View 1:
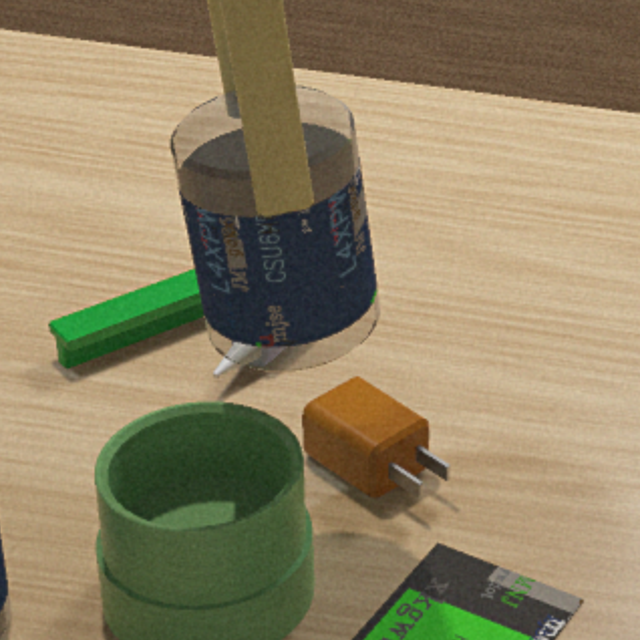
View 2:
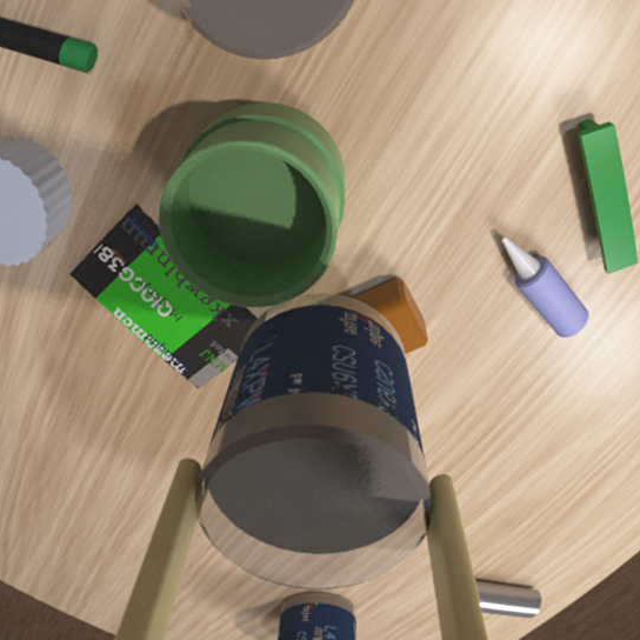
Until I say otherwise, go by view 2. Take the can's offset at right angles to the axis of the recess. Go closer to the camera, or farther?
Closer.

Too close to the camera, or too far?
Too far.

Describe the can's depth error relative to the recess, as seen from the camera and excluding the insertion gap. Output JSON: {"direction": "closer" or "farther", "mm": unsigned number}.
{"direction": "farther", "mm": 29.3}

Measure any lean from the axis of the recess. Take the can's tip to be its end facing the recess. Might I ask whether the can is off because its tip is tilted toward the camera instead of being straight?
No

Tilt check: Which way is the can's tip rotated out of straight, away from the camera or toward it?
The tip is rotated 6° away from the camera.

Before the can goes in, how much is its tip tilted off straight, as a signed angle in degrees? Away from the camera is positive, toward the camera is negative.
+6°

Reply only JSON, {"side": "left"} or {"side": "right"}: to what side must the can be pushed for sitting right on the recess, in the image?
{"side": "left"}

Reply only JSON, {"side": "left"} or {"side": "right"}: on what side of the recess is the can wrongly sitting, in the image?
{"side": "right"}

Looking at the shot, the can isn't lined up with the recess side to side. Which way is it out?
Right
